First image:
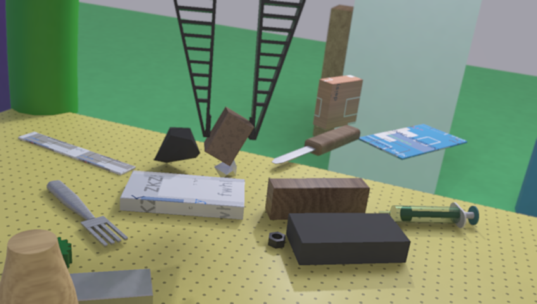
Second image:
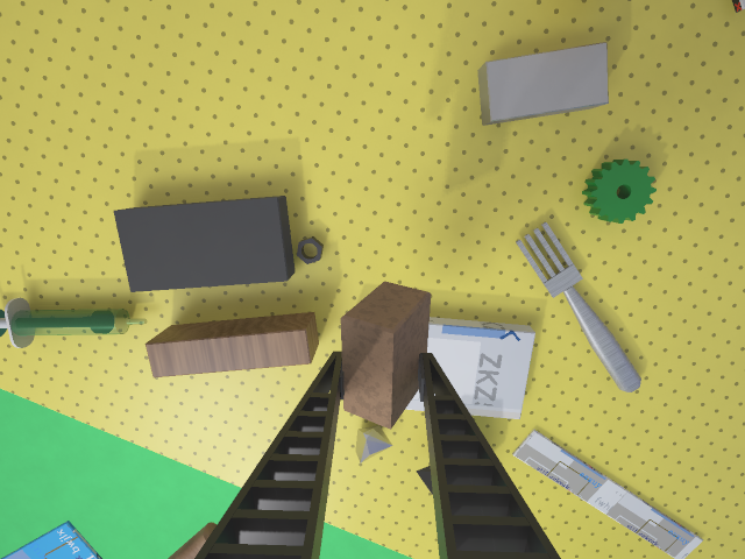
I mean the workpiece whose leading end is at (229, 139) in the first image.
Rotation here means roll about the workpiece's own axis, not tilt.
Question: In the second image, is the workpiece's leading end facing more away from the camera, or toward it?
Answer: Toward
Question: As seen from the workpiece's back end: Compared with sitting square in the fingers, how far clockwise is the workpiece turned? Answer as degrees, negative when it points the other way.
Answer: -27
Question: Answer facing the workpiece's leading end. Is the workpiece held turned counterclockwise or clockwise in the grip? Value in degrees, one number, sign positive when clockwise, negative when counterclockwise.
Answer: +27
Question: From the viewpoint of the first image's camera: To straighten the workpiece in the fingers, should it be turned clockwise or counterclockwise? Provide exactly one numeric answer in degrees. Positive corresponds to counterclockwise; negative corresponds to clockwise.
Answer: +27
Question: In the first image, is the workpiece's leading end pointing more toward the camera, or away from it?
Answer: Toward
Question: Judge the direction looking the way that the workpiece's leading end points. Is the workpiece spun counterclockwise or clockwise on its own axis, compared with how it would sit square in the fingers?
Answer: Counterclockwise
